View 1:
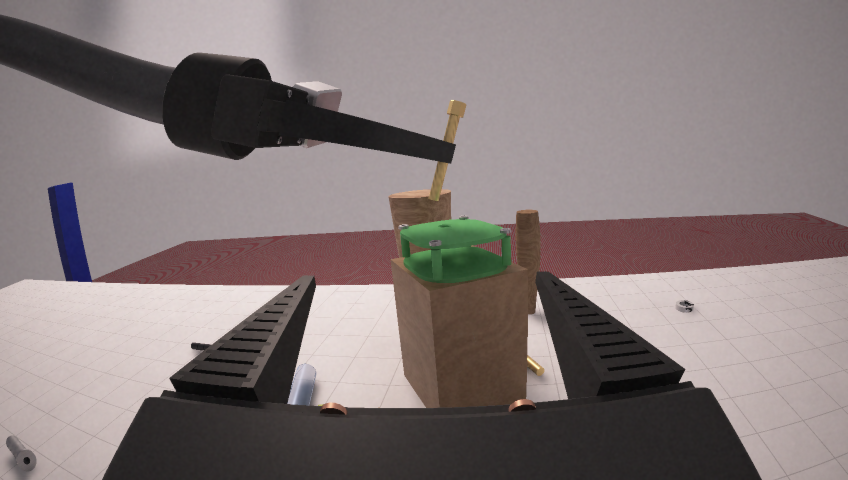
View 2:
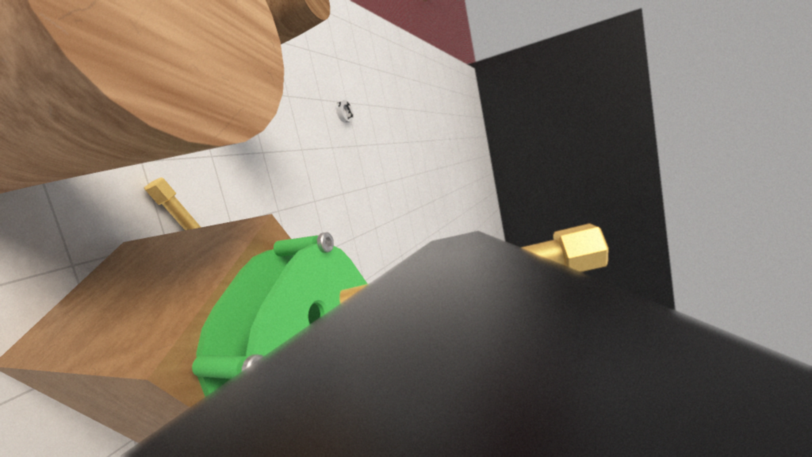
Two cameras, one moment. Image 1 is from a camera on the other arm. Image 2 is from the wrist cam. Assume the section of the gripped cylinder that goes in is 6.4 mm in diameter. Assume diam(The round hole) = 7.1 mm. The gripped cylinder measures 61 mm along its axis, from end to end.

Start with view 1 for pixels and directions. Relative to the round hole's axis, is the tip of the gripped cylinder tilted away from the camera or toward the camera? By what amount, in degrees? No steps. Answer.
Toward, 1°
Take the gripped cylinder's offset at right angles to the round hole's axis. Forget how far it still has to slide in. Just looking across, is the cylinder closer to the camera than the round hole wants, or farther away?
farther away
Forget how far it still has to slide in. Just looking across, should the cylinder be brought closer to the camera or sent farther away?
closer
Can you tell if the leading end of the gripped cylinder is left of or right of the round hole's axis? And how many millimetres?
Left, 5.6 mm
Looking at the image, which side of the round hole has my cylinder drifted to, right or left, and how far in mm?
Left, 5.6 mm
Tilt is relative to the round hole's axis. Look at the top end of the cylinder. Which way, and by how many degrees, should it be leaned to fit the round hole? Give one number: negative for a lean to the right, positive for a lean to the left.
+19°
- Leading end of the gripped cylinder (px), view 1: (433, 199)
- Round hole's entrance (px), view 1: (444, 225)
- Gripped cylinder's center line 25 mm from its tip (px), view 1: (443, 159)
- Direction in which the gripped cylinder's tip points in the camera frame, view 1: [-0.24, 0.95, 0.22]
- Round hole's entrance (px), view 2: (318, 315)
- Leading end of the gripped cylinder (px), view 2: (344, 302)
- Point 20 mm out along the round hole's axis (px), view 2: (379, 313)
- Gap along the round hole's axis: 15.2 mm
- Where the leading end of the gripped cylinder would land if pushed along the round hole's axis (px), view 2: (297, 304)
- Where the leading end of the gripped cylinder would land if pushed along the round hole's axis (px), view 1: (435, 224)
